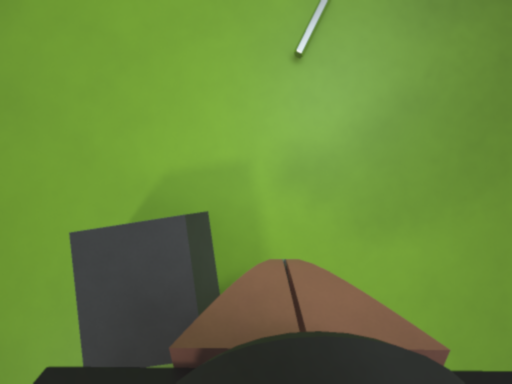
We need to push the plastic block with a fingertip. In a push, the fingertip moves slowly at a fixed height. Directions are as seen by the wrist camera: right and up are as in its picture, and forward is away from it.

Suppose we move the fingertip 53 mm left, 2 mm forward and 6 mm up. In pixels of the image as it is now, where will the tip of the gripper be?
[175, 249]

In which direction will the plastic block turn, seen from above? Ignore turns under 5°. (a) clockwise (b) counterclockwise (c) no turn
b

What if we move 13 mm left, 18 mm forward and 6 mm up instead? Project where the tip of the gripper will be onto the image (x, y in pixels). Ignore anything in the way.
[256, 240]

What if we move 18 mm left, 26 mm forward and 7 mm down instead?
[248, 259]

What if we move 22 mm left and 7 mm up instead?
[237, 248]

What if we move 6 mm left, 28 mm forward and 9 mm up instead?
[268, 232]
